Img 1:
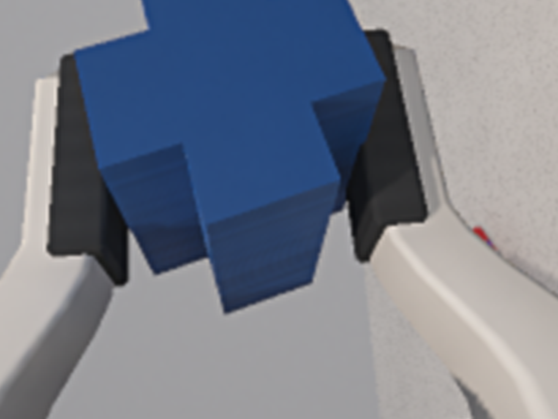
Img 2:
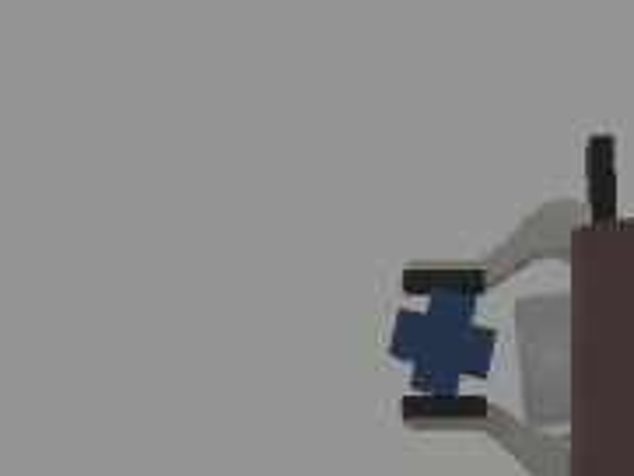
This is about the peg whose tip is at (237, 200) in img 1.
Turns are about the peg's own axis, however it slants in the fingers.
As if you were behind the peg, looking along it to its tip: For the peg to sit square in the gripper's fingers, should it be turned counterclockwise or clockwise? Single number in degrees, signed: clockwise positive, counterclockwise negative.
13
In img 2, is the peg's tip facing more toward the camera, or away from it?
toward
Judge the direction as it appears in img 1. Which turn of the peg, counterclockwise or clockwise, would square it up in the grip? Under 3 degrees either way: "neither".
clockwise
